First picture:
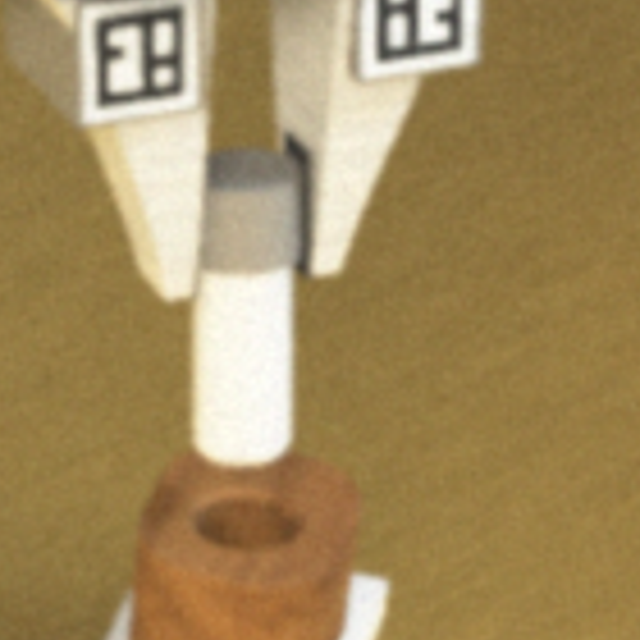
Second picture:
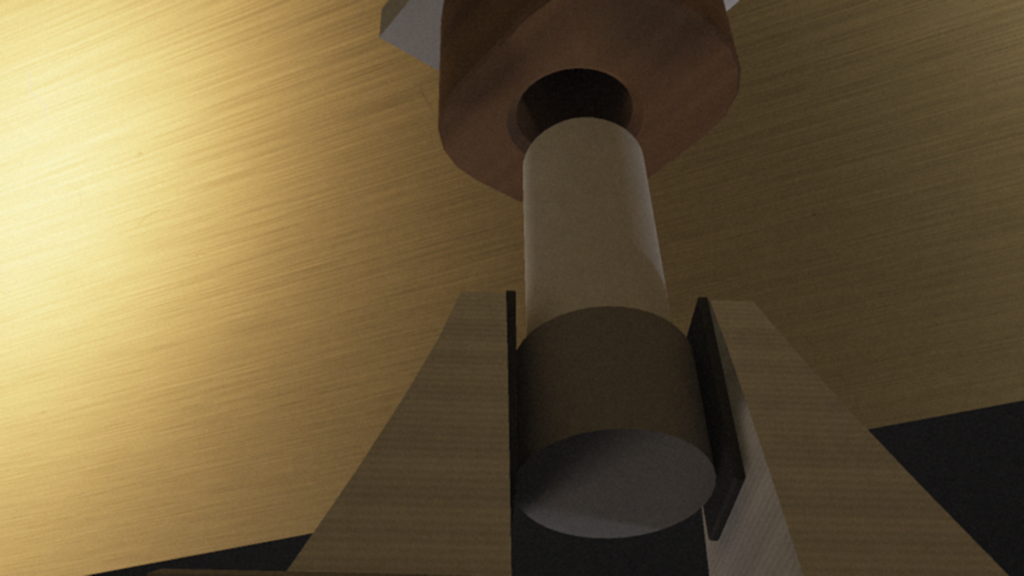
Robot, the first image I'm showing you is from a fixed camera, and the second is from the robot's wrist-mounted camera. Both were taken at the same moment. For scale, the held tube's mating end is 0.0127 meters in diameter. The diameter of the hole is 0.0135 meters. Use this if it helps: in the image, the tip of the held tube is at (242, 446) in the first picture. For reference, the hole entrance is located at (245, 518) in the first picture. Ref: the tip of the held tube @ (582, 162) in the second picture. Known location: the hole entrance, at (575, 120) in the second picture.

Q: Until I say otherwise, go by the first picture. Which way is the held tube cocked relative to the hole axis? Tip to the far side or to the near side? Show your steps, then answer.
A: If it were straight, the held tube would be seen about 57° from end-on
It's seen about 65° from end-on
Its back end leans 65 - 57 = 8° to the far side, so its tip points to the near side
Answer: Near side

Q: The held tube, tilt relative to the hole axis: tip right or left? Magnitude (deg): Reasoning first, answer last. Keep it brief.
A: Tip at (242, 446)
30 mm back along its center line: (242, 239)
If it were straight, that would be at (261, 253)
The difference has a component of 20.4 px left
At about 7.64 px/mm, that's 20.4 / 7.64 = 2.7 mm
Its back end leans asin(2.7 / 30) = 5° that way, so its tip points right
Answer: Right, 5°

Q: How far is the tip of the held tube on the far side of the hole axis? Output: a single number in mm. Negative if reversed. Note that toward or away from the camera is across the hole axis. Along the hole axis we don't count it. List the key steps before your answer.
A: The first picture: tip at (242, 446), hole at (245, 518)
The second picture: tip at (582, 162), hole at (575, 120)
Let g be the gap along the axis, d the offset away from the first picture's camera, and s the offset to the right in the first picture
s ≈ -1.5 mm
In the first picture it looks 9.5 mm out along the axis: 0.83 g + 0.55 d = 9.5
In the second picture it looks 4.4 mm out along the axis: 0.7 g - 0.59 d + 0.4 s = 4.4
Solving: g = 9.6 mm, d = 2.9 mm
Answer: +2.9
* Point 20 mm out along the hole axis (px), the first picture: (258, 392)
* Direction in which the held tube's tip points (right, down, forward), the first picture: [0.06, 0.84, 0.55]
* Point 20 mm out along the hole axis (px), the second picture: (588, 259)
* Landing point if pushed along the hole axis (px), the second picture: (576, 99)
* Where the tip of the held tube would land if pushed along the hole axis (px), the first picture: (236, 506)

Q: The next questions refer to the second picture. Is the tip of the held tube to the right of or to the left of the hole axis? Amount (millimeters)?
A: Right, 0.4 mm

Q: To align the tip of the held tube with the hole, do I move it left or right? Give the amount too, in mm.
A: Left, 0.4 mm

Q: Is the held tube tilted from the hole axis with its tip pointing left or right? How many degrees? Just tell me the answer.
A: 0°
